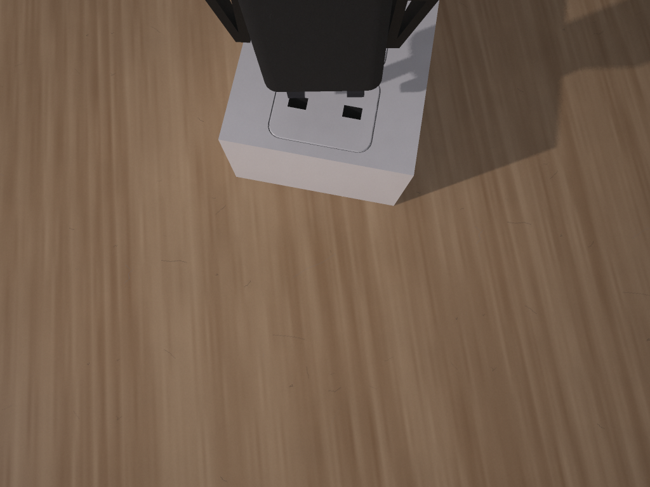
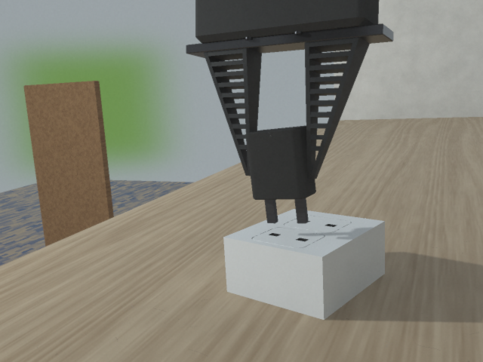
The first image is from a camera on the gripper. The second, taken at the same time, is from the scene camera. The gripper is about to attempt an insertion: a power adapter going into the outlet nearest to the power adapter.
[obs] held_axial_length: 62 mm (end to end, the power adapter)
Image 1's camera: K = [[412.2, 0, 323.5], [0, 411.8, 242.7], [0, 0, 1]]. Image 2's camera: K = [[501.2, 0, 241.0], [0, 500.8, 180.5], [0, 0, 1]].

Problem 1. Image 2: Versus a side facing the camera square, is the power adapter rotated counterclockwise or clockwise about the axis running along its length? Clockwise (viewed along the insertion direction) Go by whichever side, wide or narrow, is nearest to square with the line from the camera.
Clockwise
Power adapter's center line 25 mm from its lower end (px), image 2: (283, 185)

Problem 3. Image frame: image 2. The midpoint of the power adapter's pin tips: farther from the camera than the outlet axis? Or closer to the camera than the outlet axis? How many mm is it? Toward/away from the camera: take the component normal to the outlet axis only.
0.0 mm
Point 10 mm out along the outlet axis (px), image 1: (326, 93)

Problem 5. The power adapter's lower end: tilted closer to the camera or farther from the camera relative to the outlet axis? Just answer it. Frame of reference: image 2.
Closer

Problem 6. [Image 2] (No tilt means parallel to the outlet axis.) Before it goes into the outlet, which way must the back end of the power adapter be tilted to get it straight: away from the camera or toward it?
The back end must be tilted 3° toward the camera.

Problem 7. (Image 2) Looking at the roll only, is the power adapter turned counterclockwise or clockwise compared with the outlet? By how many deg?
9 deg counterclockwise
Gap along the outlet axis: 9.7 mm
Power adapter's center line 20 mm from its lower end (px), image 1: (322, 58)

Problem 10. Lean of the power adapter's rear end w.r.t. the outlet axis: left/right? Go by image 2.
Left
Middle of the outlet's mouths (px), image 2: (288, 237)
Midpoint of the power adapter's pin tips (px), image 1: (326, 93)

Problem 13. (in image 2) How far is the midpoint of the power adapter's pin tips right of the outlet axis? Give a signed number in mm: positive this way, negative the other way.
0.0
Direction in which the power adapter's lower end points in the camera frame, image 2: [0.12, 0.98, 0.13]
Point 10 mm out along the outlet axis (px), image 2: (287, 222)
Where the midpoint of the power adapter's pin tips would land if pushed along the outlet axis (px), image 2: (288, 237)
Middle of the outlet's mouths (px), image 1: (325, 107)
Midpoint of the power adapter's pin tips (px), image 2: (287, 222)
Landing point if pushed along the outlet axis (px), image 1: (325, 107)
